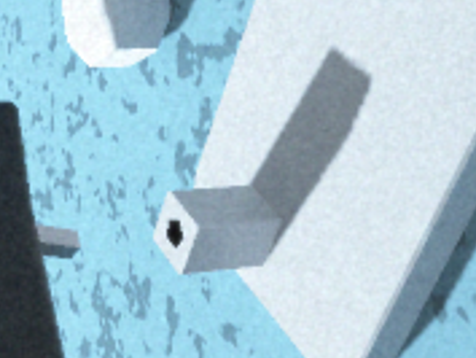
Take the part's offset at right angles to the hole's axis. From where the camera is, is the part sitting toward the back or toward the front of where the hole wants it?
back

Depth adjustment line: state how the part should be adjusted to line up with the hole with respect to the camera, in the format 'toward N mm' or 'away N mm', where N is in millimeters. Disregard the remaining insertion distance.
toward 1 mm

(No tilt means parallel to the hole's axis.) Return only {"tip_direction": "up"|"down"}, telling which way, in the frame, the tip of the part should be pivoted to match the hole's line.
{"tip_direction": "up"}

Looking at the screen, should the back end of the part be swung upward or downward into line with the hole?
downward

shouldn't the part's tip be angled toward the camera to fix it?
yes
